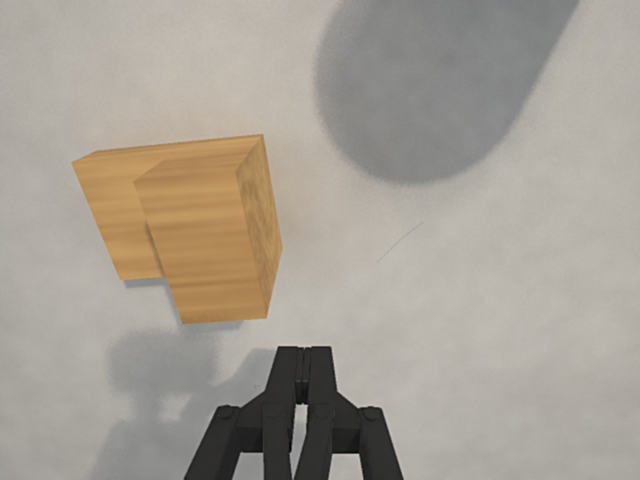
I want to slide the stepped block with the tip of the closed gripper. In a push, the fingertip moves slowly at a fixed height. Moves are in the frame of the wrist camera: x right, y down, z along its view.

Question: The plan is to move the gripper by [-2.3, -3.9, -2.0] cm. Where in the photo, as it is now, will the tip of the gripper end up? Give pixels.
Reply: [234, 261]

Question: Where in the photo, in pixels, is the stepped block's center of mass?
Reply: [201, 219]

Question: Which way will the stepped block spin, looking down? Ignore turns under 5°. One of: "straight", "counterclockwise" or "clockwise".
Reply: counterclockwise

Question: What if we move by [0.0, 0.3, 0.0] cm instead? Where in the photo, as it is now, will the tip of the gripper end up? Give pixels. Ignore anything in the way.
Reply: [305, 365]

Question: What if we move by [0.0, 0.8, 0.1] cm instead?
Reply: [305, 378]

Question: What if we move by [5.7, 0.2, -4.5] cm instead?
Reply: [506, 415]

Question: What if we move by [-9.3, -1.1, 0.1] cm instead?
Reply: [70, 329]

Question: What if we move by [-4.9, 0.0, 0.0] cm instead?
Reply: [179, 358]

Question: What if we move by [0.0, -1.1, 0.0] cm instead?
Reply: [305, 329]

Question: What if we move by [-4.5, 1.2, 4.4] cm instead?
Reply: [221, 353]
